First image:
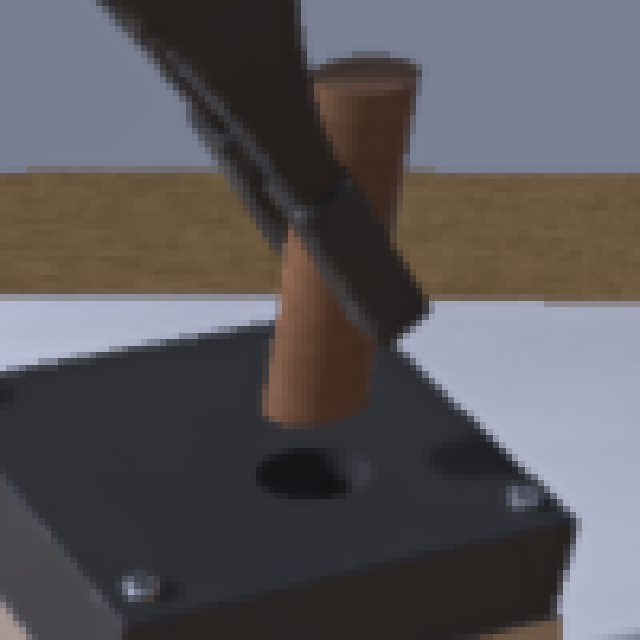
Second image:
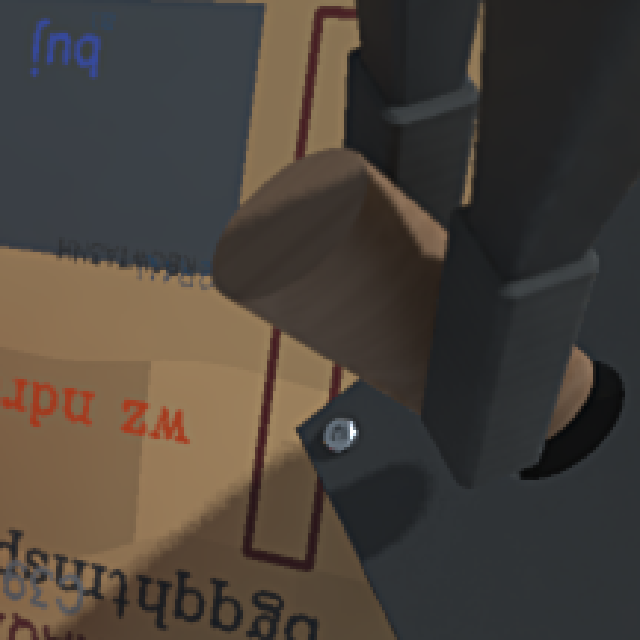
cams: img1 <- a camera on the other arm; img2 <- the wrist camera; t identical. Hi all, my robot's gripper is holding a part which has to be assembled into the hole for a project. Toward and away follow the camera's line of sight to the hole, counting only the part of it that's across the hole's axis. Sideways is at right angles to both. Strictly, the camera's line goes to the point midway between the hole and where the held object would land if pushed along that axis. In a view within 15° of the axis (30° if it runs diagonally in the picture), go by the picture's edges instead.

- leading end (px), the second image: x=529, y=402
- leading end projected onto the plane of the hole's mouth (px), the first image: x=304, y=468
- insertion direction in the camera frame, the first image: [-0.22, 0.79, 0.57]
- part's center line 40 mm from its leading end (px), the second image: x=334, y=259

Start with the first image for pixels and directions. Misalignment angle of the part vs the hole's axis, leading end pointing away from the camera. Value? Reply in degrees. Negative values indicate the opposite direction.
2

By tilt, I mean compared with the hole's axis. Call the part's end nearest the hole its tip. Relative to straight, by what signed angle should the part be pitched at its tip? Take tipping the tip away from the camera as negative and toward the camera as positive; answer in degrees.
+2°
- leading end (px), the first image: x=316, y=403
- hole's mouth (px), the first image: x=314, y=472

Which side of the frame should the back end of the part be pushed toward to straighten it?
Right

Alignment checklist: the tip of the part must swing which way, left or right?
left
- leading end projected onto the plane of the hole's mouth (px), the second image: x=567, y=425
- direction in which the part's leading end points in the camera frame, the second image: [0.54, 0.22, 0.81]

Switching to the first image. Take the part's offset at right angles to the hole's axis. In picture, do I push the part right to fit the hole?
Yes
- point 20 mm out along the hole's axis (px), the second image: x=472, y=371
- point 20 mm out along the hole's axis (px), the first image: x=340, y=340
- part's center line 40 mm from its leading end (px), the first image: x=358, y=125
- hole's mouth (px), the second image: x=556, y=420
